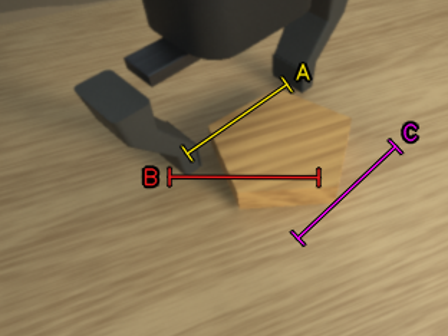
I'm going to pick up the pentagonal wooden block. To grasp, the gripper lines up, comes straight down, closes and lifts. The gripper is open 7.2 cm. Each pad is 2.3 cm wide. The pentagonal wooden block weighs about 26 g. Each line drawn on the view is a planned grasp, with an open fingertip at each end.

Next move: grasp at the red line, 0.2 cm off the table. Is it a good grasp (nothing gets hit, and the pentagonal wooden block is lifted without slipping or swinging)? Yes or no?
No
